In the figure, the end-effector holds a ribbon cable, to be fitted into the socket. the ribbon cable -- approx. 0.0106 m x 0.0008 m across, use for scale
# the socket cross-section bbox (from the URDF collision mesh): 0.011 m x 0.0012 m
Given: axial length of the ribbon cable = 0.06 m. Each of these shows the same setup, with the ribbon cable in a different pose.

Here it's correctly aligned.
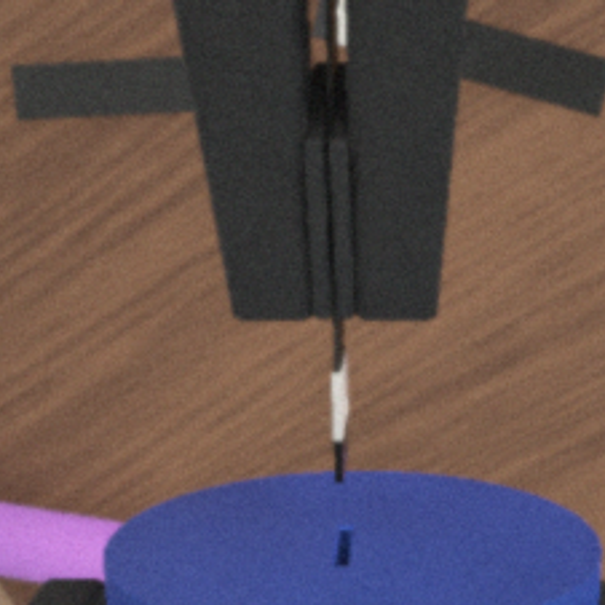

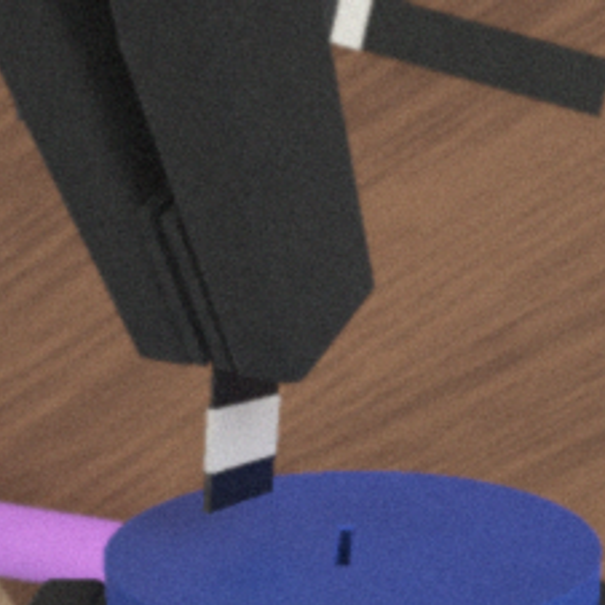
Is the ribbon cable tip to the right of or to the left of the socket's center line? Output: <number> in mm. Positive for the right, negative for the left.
-10
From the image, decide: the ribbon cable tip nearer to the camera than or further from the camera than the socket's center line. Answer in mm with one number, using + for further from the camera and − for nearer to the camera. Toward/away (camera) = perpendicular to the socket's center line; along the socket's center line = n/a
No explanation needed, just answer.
3
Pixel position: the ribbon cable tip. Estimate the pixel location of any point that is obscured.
[238, 501]
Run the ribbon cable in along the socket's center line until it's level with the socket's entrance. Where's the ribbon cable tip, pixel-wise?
[241, 538]
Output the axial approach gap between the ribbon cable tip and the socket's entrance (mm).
4 mm

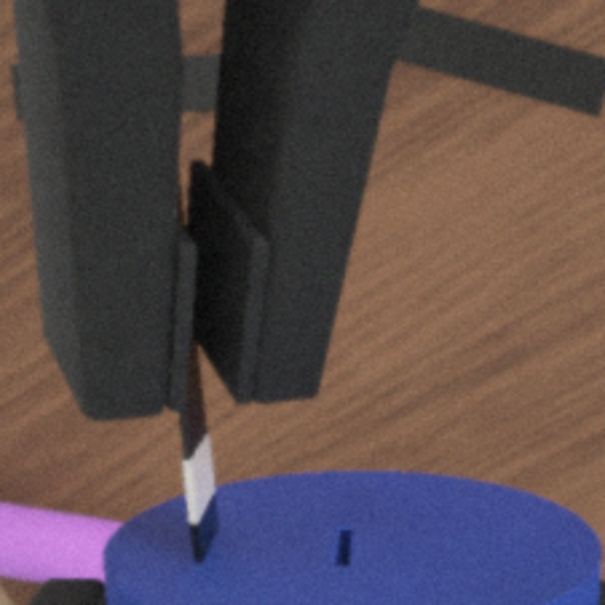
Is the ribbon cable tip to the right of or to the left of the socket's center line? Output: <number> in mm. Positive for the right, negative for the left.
-13
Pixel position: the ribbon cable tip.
[207, 545]
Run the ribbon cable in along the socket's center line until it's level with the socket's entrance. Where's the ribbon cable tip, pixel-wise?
[207, 546]
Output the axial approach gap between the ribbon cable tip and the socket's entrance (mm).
0 mm

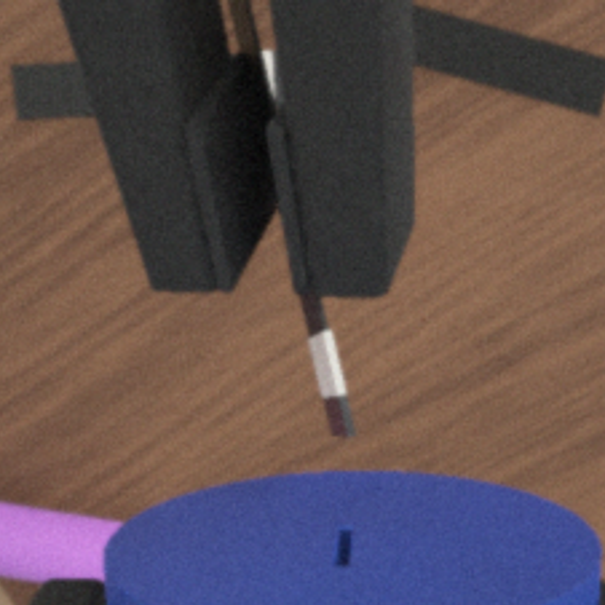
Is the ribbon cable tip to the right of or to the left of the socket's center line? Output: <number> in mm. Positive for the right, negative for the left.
0
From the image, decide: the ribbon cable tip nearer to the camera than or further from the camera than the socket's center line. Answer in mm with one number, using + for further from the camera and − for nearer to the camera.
5
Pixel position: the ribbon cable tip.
[343, 435]
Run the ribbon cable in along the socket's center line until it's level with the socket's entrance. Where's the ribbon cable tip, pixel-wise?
[345, 529]
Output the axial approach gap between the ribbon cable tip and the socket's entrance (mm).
10 mm

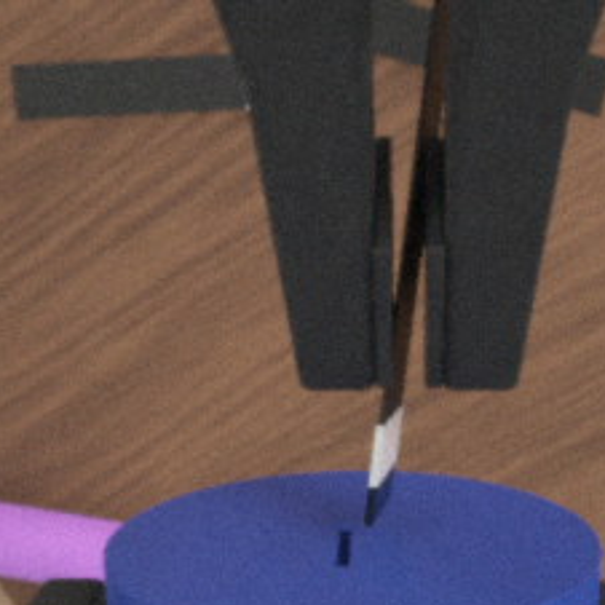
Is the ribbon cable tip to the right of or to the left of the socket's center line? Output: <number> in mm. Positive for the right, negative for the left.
3
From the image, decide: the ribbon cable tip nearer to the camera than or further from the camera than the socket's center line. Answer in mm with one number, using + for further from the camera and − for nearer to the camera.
4
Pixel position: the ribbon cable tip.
[377, 511]
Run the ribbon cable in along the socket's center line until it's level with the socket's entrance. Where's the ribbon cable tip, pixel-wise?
[377, 532]
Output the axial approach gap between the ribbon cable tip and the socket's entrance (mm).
2 mm

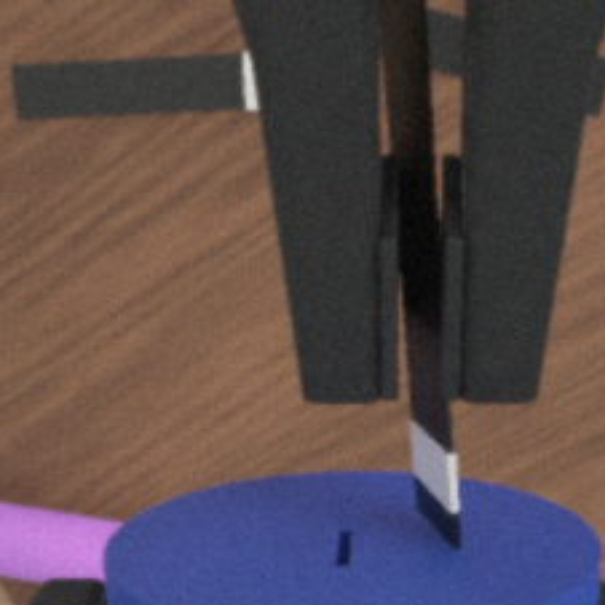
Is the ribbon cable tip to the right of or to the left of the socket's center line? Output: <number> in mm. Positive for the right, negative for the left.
9
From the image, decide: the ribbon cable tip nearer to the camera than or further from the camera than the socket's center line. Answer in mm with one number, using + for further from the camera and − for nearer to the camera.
3
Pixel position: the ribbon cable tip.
[438, 527]
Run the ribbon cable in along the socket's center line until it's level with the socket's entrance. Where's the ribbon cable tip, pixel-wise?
[438, 534]
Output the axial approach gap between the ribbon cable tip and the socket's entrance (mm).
1 mm

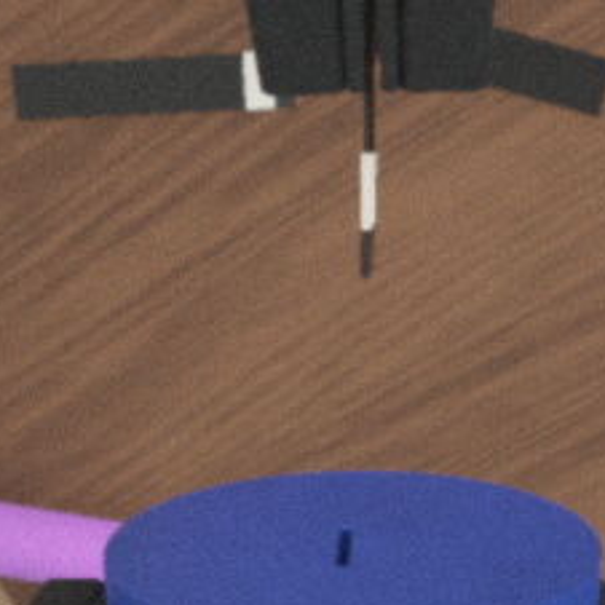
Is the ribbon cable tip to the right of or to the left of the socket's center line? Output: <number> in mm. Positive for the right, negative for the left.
3
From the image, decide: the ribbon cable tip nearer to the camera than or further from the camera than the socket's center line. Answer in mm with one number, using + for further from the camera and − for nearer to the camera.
0
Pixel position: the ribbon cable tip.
[367, 271]
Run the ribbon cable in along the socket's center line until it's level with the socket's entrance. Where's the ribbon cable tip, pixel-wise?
[370, 544]
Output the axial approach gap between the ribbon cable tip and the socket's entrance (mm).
26 mm

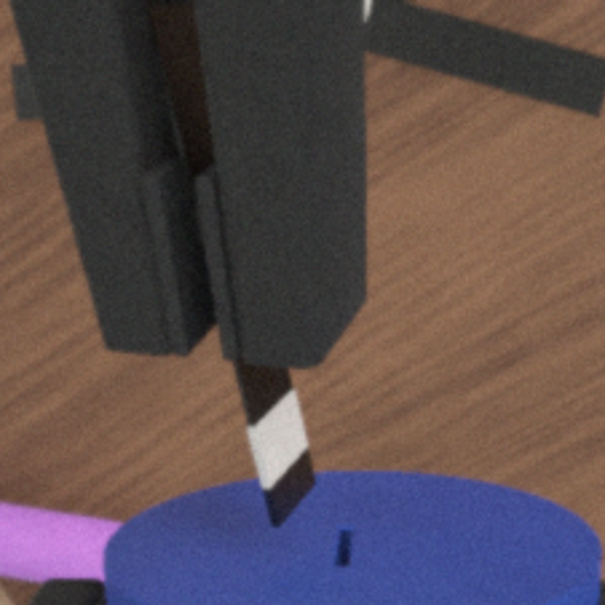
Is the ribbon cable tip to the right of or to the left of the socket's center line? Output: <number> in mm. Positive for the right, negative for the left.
-5
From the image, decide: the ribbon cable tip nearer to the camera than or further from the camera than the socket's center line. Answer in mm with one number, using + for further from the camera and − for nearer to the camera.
1
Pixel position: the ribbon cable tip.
[295, 504]
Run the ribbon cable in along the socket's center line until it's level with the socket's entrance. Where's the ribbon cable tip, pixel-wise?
[296, 543]
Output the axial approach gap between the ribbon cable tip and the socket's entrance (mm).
4 mm
